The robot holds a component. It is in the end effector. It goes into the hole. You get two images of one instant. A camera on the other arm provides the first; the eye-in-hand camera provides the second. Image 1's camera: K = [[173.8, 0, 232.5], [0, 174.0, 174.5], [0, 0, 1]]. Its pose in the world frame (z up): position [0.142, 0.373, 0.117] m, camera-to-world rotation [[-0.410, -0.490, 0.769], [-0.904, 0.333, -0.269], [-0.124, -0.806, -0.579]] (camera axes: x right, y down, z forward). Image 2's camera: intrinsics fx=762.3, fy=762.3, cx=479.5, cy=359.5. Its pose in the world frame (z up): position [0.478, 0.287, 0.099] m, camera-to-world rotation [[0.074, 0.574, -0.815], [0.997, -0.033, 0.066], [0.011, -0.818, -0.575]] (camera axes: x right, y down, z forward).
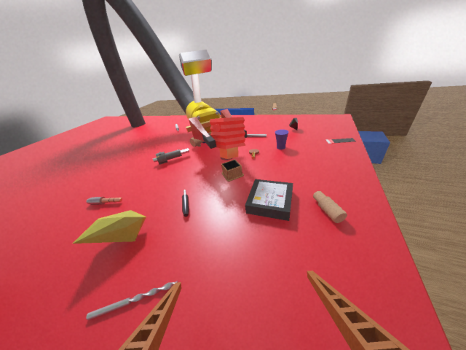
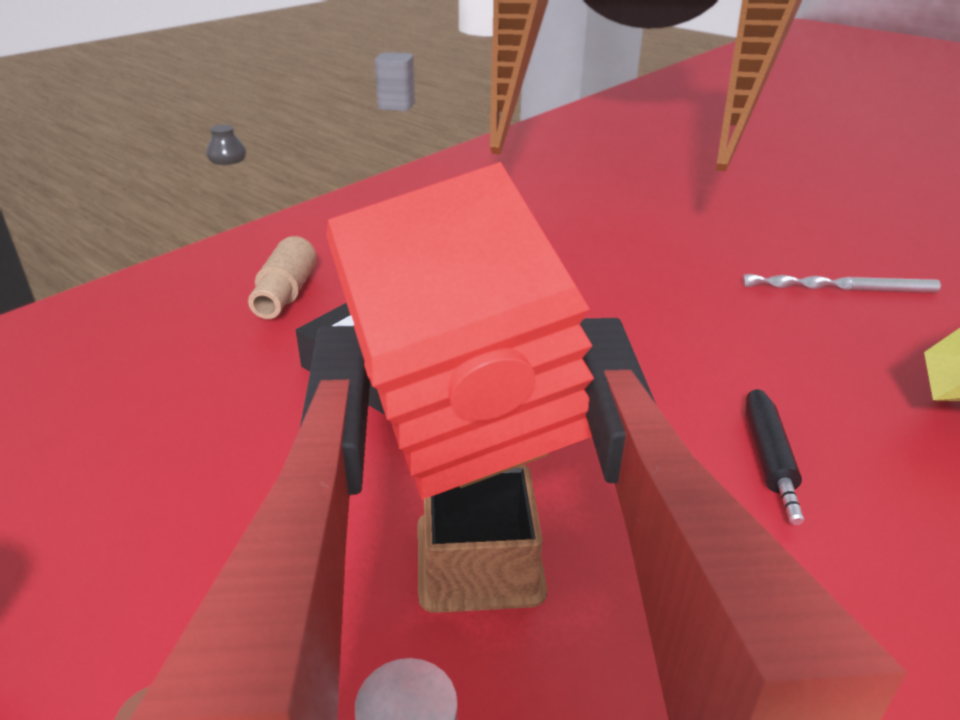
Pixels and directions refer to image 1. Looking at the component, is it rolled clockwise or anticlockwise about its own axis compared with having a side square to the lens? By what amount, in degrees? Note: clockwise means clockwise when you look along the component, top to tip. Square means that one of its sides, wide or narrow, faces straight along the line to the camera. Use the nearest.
Unclear from this view: probably between 24° anticlockwise and 59° anticlockwise. A closer look or another angle would help.
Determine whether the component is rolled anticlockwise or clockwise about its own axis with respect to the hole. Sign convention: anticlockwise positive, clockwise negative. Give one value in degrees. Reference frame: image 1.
13
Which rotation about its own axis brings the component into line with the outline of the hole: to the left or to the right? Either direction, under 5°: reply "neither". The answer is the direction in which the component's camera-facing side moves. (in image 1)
Left
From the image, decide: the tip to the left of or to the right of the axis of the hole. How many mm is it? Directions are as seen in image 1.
0.9 mm left
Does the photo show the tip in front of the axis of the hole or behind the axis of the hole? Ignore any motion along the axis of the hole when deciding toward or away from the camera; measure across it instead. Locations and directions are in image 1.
In front
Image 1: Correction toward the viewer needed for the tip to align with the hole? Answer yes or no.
No
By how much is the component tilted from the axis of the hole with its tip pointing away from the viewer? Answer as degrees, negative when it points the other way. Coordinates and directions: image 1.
-18
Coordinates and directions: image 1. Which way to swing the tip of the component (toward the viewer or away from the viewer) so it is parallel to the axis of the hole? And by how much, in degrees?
18° away
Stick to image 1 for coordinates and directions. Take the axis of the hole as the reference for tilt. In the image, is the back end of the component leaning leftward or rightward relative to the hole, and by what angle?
Rightward, 5°
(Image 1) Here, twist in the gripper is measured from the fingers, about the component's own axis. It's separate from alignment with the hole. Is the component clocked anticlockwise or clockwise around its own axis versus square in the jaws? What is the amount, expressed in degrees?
15° anticlockwise
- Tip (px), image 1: x=229, y=157
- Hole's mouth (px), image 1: x=231, y=164
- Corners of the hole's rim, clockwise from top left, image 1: x=222, y=164, x=234, y=159, x=240, y=165, x=227, y=170
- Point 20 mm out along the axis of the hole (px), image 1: x=229, y=153
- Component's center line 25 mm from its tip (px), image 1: x=228, y=139
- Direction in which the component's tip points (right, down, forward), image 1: [0.06, 0.95, 0.31]
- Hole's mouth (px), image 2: x=480, y=503
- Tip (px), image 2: x=489, y=437
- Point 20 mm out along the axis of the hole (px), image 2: x=481, y=435
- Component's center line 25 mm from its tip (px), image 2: x=471, y=365
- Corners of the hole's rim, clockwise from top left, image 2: x=433, y=473, x=520, y=470, x=532, y=536, x=435, y=541
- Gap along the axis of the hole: 16.3 mm
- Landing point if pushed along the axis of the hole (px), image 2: x=488, y=492
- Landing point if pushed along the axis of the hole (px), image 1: x=230, y=166
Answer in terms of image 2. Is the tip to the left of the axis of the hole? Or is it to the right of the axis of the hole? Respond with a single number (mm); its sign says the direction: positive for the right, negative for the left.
1.8
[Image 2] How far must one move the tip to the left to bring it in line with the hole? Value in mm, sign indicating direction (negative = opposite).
1.8
